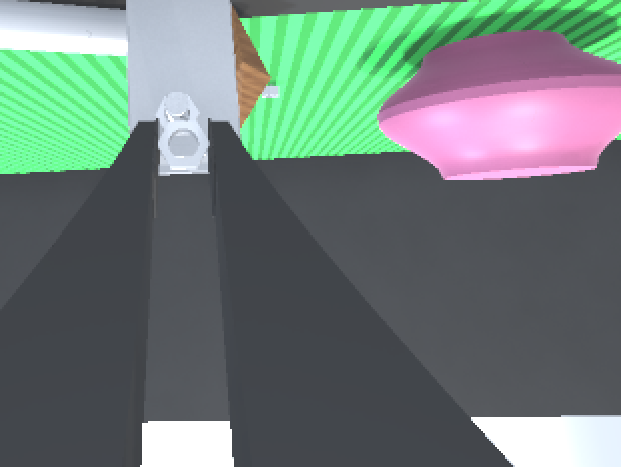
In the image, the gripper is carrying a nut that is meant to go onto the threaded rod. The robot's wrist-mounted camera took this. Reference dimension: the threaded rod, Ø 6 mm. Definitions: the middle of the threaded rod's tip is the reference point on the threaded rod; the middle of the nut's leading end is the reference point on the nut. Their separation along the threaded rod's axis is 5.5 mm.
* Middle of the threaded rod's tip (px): (177, 103)
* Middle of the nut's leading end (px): (183, 147)
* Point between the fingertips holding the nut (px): (183, 139)
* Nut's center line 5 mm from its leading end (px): (183, 144)
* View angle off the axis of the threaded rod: 12°
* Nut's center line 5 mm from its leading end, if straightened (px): (183, 144)
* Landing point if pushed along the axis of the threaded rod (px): (183, 150)
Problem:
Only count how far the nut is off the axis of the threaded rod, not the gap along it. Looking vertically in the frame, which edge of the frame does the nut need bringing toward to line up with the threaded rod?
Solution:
The top edge
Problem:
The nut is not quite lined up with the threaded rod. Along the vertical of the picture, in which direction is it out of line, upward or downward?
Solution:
Downward
